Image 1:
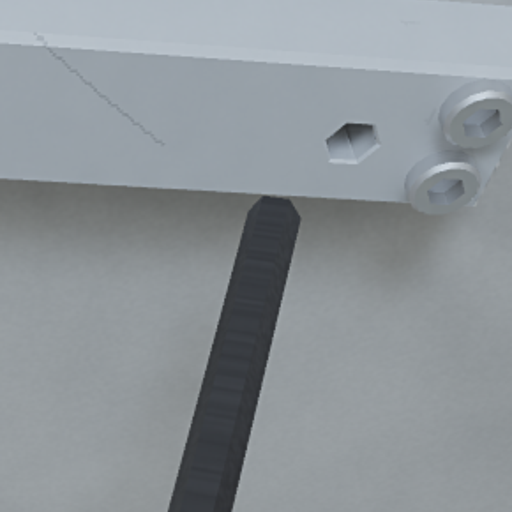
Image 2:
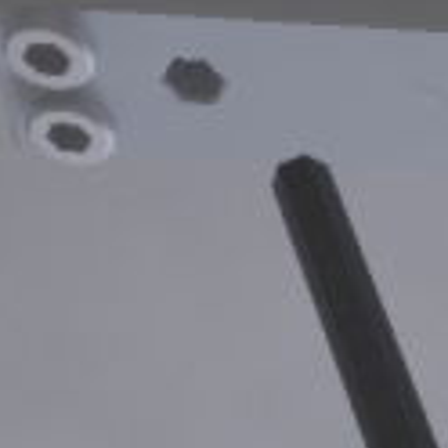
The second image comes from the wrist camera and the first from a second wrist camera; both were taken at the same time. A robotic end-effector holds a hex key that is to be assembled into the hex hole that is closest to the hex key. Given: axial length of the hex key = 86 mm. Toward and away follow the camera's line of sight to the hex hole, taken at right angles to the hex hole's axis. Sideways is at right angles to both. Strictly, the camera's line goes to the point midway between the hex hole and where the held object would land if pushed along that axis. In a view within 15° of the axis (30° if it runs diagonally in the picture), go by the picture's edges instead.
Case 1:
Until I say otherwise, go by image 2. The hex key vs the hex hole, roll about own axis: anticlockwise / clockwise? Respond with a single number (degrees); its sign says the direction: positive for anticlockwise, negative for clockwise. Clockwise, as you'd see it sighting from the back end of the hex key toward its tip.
+14
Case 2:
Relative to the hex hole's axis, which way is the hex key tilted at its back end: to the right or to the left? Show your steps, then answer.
Tip at (299, 173)
20 mm back along its center line: (370, 361)
If it were straight, that would be at (260, 376)
The difference has a component of 103.1 px to the right
At about 14.82 px/mm, that's 103.1 / 14.82 = 7.0 mm
Its back end leans asin(7.0 / 20) = 20° that way, so its tip points to the left
=> right
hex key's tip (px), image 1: (275, 212)
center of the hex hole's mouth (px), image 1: (352, 143)
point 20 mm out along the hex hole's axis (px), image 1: (408, 305)
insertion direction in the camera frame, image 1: [-0.07, -0.77, 0.63]
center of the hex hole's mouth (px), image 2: (192, 81)
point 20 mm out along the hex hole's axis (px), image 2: (145, 268)
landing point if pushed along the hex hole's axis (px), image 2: (315, 87)
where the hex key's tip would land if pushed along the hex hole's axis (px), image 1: (253, 137)
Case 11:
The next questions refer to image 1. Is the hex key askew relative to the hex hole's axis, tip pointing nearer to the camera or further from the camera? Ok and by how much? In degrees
11° further
